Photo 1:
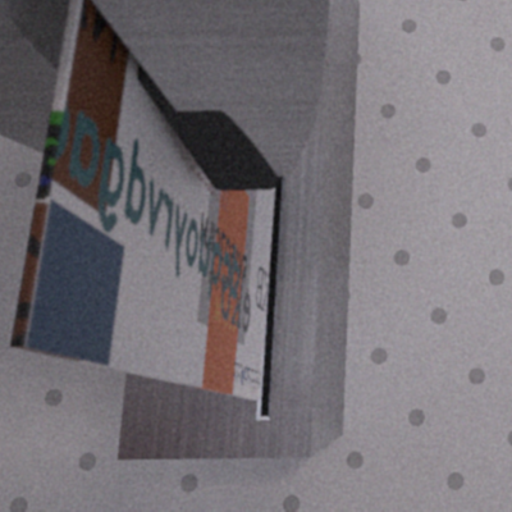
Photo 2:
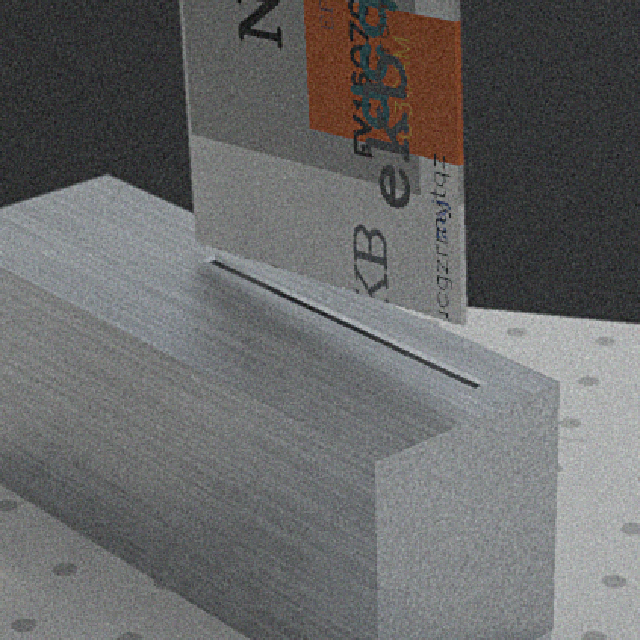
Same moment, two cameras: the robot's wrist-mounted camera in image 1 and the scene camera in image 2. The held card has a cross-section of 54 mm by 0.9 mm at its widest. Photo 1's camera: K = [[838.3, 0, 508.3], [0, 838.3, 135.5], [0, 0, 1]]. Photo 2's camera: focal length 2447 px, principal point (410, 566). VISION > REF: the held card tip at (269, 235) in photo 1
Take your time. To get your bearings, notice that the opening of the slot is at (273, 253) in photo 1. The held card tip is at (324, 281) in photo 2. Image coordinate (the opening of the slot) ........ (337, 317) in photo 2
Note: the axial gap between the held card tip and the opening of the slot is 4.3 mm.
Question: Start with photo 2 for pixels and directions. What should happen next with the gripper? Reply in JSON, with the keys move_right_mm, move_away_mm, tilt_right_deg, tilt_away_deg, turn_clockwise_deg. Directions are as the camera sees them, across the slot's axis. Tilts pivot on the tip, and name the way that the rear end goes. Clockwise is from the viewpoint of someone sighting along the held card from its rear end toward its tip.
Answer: {"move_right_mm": 1.7, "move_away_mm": -2.1, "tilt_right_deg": 1, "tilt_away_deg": -6, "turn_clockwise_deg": 0}
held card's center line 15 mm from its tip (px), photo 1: (252, 213)
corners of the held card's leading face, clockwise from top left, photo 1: (277, 96), (282, 96), (260, 391), (254, 391)
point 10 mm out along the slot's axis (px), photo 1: (259, 247)
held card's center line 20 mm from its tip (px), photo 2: (317, 134)
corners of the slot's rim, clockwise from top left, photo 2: (211, 261), (219, 258), (477, 380), (469, 383)
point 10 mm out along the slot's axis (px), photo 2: (336, 248)
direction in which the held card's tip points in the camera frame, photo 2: [0.03, 0.91, 0.41]
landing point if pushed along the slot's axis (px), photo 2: (324, 311)
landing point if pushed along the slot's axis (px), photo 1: (274, 238)
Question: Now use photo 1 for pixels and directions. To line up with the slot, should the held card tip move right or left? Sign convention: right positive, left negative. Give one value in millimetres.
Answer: 0.0
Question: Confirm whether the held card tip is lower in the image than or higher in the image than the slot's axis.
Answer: higher
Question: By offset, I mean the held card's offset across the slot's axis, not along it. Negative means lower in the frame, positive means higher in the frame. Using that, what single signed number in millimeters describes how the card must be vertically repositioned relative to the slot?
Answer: -2.7 mm
